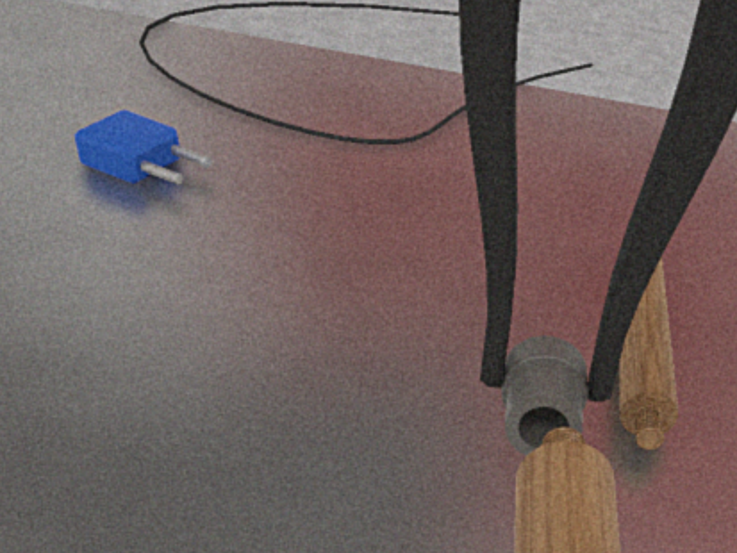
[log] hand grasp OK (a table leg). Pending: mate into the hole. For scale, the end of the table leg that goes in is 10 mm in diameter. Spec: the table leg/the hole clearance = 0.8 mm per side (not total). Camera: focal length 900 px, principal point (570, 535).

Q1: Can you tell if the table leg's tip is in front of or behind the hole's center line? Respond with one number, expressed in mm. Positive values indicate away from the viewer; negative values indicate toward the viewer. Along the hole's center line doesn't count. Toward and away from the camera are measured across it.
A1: -0.5
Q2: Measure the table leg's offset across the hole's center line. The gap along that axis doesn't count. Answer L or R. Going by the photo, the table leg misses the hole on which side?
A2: R
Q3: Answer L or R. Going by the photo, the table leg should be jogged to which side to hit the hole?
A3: L
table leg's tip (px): (563, 444)
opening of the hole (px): (543, 428)
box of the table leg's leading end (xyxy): [541, 426, 585, 462]
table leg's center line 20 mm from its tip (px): (565, 502)
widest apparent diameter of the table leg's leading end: 44 px
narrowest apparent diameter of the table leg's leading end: 35 px
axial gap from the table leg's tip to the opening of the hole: 7.0 mm
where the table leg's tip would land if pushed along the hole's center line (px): (563, 426)
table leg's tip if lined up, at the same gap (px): (543, 446)
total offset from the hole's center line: 4.5 mm
